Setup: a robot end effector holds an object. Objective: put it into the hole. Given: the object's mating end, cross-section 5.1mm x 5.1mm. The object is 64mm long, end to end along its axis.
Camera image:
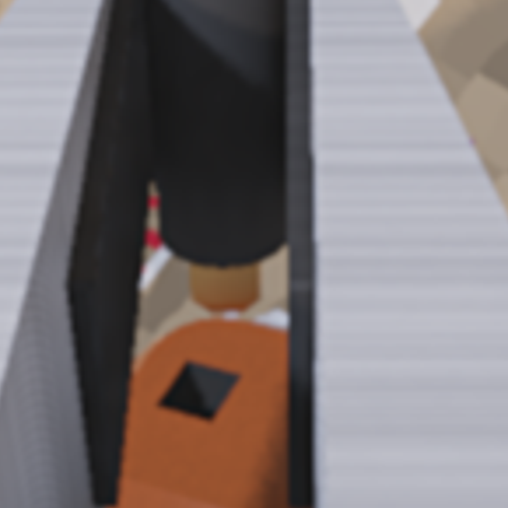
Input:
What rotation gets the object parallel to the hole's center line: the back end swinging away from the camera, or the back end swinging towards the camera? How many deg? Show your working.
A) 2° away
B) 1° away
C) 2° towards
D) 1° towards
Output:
If it were straight, the object would be seen about 47° from end-on
It's seen about 45° from end-on
Its back end leans 47 - 45 = 2° towards the camera, so its tip points away from the camera
Answer: A
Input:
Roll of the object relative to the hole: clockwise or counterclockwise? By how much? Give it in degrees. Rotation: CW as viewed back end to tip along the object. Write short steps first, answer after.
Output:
Across its tip, its midline runs from (211, 301) to (243, 301)
Matched to the hole, that would run from (213, 296) to (241, 306)
So it's rolled about 26° counterclockwise
Answer: 26° counterclockwise
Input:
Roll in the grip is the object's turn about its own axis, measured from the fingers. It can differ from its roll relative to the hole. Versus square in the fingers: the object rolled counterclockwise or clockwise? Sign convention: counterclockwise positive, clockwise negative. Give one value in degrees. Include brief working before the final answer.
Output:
Across its tip, its midline runs from (211, 301) to (243, 301)
Square in the fingers, that would run from (211, 301) to (243, 301)
So it's rolled about 0°
Answer: 0
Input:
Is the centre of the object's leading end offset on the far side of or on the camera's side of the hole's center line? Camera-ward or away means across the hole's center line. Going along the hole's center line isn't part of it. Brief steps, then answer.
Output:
Tip at (227, 301), hole at (198, 390)
Gap along the axis ≈ 11.9 mm
Pushed straight in, it lands at (253, 408)
Its miss has a component of 31.1 px towards the camera
Scale that way ≈ 9.24 px/mm
Offset = 31.1 / 9.24 = 3.4 mm
Answer: Camera's side
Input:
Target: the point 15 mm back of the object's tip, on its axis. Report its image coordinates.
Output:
(221, 148)
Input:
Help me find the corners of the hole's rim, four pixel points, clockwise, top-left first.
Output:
(186, 359), (242, 374), (211, 422), (154, 406)
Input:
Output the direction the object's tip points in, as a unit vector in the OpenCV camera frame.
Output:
[0.01, 0.80, 0.59]
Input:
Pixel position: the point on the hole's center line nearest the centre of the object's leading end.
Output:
(170, 285)
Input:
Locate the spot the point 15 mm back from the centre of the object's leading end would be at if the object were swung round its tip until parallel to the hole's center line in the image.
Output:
(190, 147)
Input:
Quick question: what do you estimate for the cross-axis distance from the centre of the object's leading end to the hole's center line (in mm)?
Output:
5.1
